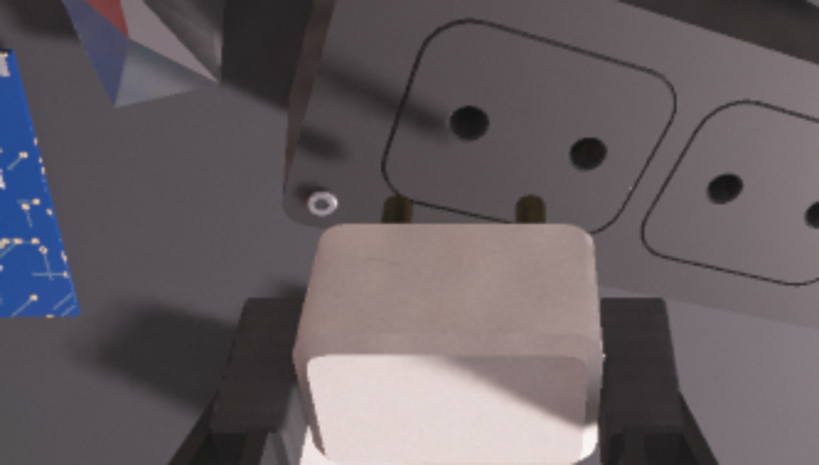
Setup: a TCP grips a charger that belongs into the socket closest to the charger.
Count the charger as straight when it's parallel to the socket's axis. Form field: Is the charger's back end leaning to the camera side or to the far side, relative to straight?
The back end leans 1.5° to the camera side.
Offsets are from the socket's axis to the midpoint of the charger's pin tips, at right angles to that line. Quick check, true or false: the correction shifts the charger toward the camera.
True
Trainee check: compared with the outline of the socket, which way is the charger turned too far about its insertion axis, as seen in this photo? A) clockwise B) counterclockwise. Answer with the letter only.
B
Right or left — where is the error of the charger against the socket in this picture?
Left
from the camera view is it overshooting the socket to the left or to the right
to the left
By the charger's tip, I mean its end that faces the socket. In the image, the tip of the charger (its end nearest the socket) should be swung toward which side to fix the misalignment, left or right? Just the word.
left
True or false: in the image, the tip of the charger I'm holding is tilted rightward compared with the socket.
True
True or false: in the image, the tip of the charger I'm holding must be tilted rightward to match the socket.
False
